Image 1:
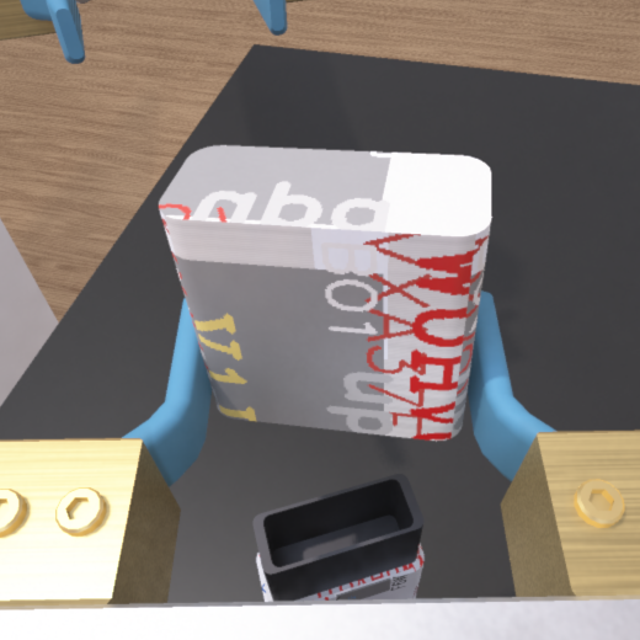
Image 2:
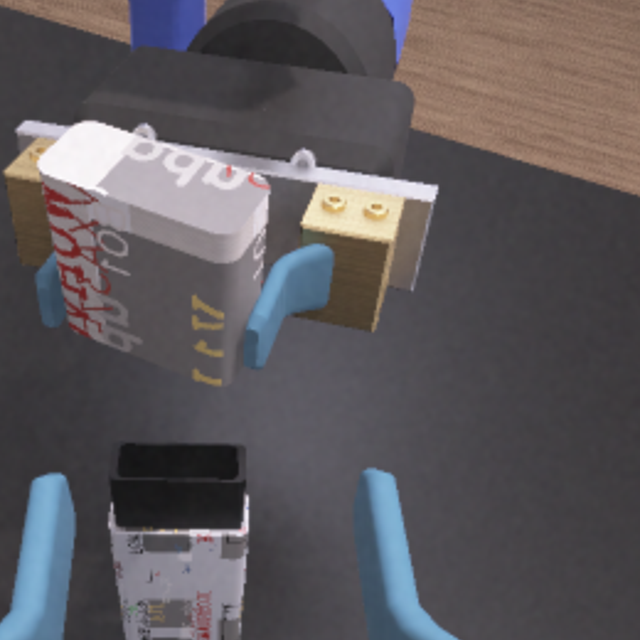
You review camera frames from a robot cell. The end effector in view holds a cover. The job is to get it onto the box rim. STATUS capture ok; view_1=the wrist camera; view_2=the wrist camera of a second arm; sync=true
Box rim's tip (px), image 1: (338, 521)
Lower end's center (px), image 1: (341, 387)
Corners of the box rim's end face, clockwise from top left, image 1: (251, 516), (405, 471), (426, 526), (263, 576)
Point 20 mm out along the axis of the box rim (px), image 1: (335, 473)
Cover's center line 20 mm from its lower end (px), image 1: (334, 285)
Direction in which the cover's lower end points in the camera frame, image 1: [0.04, 0.73, 0.69]
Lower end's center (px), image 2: (161, 332)
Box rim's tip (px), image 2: (178, 461)
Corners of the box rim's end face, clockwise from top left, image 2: (112, 440), (246, 444), (246, 482), (107, 479)
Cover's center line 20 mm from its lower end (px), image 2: (157, 249)
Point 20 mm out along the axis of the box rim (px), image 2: (176, 400)
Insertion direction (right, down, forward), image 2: [-0.02, 0.62, 0.78]
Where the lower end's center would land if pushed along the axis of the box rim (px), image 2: (167, 470)
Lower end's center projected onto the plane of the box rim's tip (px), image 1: (345, 504)
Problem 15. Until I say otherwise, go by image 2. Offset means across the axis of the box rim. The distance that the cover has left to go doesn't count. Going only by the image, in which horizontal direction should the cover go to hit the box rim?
Rightward
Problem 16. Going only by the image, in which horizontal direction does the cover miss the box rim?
Leftward
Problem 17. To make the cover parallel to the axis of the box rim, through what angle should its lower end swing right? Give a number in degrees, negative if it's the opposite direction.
-1
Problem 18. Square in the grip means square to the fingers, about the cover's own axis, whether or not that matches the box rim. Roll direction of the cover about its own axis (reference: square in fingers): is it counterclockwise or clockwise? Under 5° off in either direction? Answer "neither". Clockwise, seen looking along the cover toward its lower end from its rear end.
Clockwise
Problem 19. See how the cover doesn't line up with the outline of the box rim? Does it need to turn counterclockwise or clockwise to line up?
counterclockwise
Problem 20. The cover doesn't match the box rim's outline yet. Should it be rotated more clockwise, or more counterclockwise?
It should be rotated more counterclockwise.
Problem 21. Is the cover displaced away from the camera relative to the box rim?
No
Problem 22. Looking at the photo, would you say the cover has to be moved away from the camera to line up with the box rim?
Yes
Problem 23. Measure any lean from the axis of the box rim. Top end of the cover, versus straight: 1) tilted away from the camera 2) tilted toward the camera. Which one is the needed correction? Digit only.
1
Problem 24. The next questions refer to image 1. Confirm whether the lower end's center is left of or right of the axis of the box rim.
Right
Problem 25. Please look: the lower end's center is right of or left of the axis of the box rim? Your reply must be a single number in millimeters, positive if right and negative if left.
1.5
